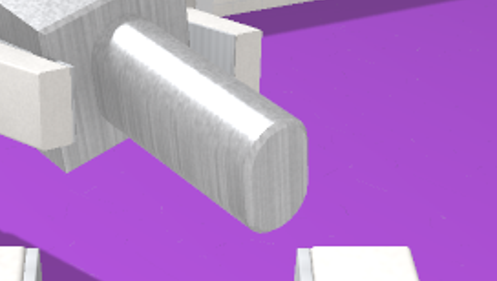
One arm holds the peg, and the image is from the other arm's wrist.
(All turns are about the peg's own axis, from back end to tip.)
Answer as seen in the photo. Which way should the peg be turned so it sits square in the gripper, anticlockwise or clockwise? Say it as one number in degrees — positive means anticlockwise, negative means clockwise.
-18

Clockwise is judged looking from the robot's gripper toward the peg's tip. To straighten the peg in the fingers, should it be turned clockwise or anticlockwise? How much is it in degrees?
anticlockwise, 18 degrees

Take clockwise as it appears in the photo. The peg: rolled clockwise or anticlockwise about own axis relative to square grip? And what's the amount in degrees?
anticlockwise, 18 degrees

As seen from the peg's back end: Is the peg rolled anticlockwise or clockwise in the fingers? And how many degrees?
clockwise, 18 degrees
